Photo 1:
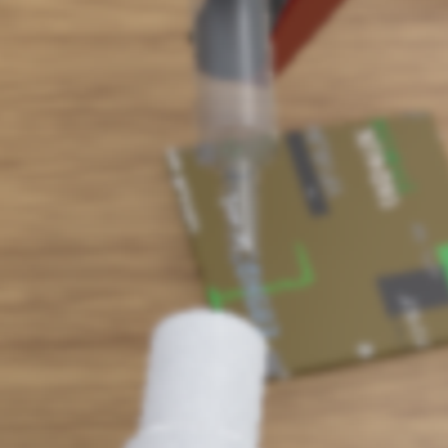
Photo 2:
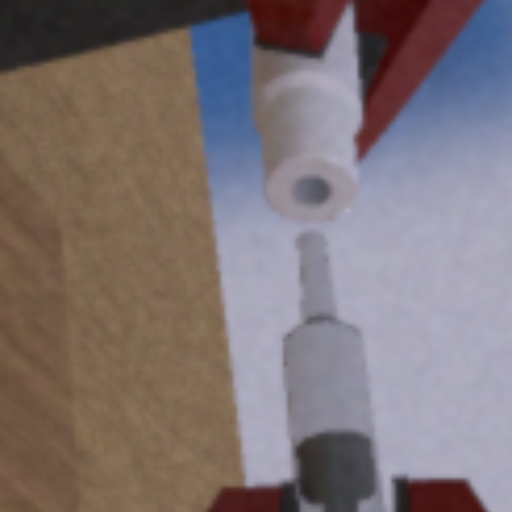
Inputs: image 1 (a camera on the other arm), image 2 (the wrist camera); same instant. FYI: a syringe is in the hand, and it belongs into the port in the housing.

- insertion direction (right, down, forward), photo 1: [-0.07, 0.90, -0.43]
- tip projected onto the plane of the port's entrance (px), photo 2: (308, 176)
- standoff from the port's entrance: 12.1 mm
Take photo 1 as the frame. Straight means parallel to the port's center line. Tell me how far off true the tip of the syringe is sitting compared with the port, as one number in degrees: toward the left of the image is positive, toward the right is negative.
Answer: -8°
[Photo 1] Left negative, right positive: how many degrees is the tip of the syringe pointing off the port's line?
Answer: 8°
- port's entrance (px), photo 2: (311, 191)
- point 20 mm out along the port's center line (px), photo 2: (317, 296)
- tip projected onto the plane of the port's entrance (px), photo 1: (234, 341)
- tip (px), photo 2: (311, 238)
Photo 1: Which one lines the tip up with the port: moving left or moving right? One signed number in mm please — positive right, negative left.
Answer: -3.0
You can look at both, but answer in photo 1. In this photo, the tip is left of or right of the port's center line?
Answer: right
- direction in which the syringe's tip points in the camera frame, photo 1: [0.07, 0.91, -0.40]
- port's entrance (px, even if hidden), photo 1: (210, 340)
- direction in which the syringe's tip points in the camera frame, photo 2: [-0.14, -0.89, 0.43]
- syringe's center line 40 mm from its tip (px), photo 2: (340, 505)
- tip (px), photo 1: (244, 259)
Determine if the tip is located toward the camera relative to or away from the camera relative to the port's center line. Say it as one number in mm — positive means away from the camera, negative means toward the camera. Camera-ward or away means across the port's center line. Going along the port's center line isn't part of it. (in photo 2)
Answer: -3.0
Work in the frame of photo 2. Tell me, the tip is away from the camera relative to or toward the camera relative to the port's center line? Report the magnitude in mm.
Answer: toward, 3.0 mm
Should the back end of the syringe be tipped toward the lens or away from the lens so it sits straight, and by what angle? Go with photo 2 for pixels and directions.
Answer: Toward the lens, 8°
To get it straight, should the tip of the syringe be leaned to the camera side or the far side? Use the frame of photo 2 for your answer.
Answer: Lean it 8° to the far side.
